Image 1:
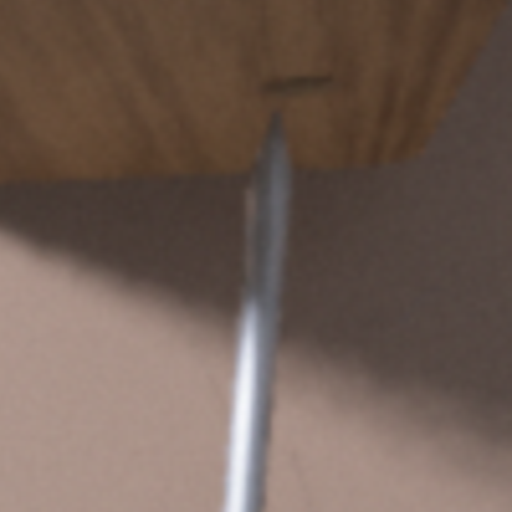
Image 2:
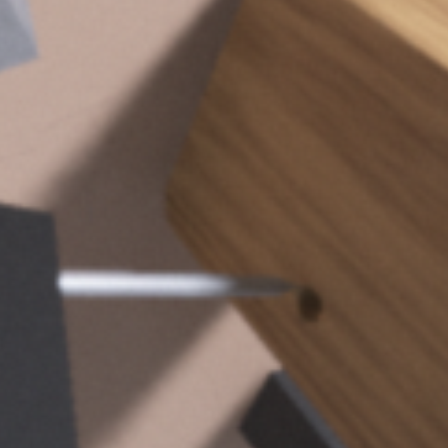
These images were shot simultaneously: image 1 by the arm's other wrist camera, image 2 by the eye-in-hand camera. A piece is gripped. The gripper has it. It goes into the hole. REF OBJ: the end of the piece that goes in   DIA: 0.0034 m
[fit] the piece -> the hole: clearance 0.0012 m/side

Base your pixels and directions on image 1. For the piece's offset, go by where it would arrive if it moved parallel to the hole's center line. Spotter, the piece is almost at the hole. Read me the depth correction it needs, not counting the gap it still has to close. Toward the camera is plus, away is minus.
+3 mm
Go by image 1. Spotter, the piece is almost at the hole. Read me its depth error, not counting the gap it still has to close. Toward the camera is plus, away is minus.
-3 mm
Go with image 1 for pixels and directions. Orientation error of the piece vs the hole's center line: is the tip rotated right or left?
Right
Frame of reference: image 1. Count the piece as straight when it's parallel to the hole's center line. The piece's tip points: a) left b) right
b
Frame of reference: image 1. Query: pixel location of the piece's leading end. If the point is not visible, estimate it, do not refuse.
(276, 110)
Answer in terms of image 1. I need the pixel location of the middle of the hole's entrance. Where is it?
(302, 86)
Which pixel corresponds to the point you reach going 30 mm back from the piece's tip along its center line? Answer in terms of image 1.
(247, 468)
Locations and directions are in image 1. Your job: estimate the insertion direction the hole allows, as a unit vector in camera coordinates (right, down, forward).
[-0.03, -1.00, -0.05]
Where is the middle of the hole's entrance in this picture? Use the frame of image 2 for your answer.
(306, 305)
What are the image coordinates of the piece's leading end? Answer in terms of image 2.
(296, 286)
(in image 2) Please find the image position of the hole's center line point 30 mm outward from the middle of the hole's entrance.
(158, 321)
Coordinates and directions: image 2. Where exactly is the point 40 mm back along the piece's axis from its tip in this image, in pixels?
(104, 284)
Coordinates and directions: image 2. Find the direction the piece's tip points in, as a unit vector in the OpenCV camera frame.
[0.87, 0.06, 0.48]
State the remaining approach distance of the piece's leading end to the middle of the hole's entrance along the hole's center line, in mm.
1 mm
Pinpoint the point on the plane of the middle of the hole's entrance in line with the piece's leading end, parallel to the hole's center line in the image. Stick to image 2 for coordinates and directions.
(302, 286)
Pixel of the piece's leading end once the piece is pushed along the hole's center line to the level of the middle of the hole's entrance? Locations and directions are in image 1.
(276, 94)
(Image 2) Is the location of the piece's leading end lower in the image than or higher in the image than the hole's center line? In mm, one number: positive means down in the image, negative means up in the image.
-3
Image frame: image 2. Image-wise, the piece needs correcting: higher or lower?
Lower
